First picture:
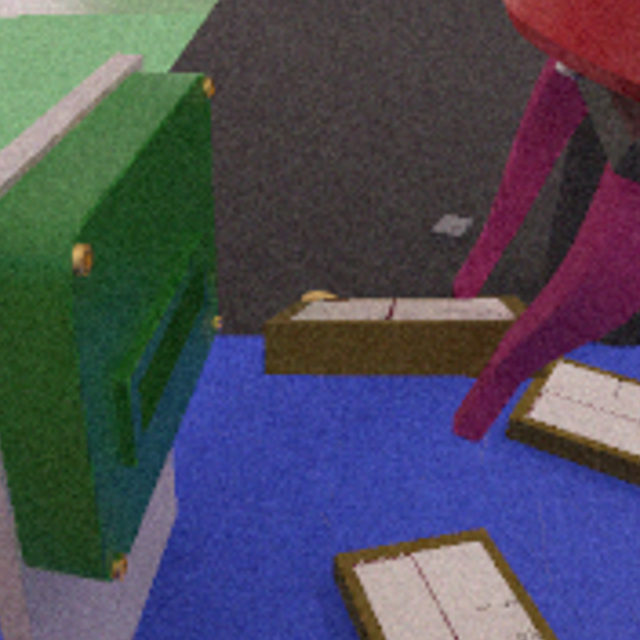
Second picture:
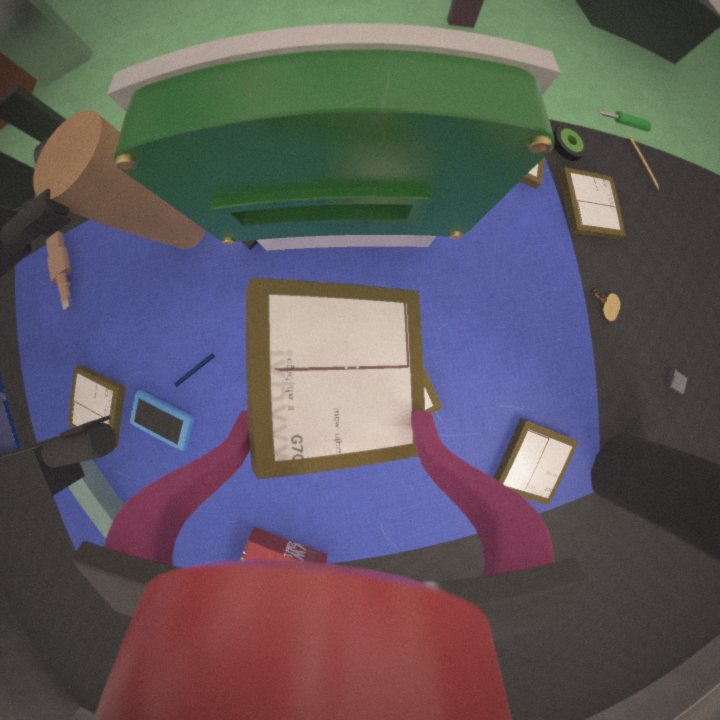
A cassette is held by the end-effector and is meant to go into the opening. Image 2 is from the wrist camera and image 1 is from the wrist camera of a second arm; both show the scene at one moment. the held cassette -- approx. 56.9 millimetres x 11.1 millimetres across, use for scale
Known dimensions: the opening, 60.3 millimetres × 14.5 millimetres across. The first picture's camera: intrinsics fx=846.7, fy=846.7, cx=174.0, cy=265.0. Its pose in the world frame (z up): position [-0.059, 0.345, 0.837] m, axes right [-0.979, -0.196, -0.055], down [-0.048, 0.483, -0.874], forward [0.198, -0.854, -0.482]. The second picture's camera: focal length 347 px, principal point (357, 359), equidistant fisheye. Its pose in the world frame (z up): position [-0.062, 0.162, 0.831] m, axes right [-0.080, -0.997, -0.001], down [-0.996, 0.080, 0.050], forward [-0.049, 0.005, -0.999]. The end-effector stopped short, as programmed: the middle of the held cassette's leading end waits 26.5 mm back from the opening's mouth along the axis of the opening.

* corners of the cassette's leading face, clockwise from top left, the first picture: (262, 323), (299, 299), (300, 338), (263, 374)
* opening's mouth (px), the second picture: (321, 213)
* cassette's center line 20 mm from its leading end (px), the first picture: (366, 332)
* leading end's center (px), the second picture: (336, 287)

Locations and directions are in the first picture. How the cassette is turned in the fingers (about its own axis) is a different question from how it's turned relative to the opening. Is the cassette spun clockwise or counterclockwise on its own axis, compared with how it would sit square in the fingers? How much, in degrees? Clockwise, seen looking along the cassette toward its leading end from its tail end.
25° clockwise
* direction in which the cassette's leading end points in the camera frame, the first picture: [-0.96, 0.02, 0.28]
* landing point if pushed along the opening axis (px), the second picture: (335, 211)
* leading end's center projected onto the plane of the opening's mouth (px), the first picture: (180, 322)

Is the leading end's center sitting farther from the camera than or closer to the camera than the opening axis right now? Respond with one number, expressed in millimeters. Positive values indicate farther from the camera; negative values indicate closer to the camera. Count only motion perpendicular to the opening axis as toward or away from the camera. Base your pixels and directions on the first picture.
3.4

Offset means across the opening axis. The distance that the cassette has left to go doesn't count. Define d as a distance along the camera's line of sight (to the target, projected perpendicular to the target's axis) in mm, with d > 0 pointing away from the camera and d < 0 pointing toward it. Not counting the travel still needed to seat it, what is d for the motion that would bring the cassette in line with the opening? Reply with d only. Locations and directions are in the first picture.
-3.4

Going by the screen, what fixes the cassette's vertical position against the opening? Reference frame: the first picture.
Bring it lower

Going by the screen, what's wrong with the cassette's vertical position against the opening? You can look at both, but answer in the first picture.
It's high
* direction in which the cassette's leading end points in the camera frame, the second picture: [-0.04, -1.00, 0.06]

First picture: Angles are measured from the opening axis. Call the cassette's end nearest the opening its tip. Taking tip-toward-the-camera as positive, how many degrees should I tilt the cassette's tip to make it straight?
2 degrees

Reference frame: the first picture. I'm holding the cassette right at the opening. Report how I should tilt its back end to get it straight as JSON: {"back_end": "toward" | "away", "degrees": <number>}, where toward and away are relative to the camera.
{"back_end": "away", "degrees": 2}
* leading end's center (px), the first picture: (283, 332)

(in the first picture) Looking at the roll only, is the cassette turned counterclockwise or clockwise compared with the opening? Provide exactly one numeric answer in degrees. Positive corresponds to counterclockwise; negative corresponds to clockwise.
-26

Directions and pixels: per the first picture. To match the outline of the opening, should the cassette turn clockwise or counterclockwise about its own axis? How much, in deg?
26° counterclockwise

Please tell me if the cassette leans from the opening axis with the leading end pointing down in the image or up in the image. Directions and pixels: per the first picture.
down

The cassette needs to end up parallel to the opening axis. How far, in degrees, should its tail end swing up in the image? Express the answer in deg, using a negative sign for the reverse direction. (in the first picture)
-6
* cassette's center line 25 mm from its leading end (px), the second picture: (339, 365)
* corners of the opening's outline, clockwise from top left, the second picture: (230, 212), (413, 204), (407, 219), (243, 226)
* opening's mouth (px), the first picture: (175, 337)
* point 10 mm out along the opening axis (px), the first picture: (214, 341)

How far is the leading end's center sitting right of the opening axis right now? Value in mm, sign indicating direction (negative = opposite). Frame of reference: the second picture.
4.9

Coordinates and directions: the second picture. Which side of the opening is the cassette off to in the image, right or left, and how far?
Right, 4.9 mm
